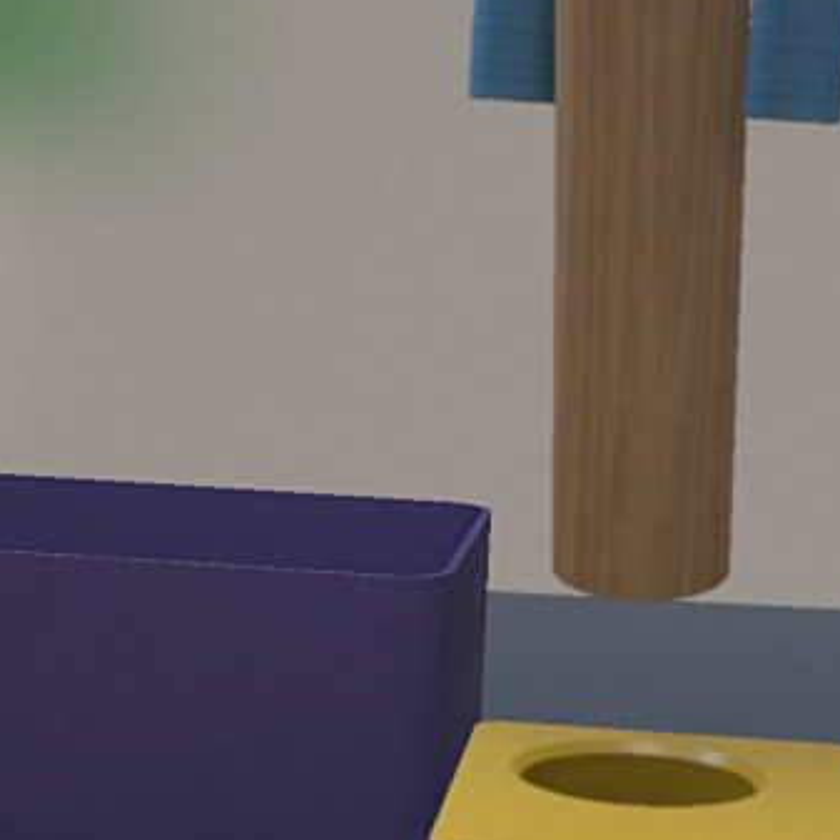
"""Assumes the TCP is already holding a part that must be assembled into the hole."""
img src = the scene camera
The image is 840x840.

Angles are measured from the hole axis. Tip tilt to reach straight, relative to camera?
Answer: 13° toward the camera.

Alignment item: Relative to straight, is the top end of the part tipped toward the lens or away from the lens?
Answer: The top end is tipped 13° toward the lens.

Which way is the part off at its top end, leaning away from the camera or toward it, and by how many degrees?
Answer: Toward the camera, 13°

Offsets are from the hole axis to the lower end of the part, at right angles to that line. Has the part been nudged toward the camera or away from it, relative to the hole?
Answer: Away from it

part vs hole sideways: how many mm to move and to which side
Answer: 1 mm, right

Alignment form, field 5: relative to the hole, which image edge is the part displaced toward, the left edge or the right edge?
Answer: Left edge

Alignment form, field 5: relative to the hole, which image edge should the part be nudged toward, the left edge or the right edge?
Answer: Right edge

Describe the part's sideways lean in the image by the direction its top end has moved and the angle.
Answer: Left, 2°
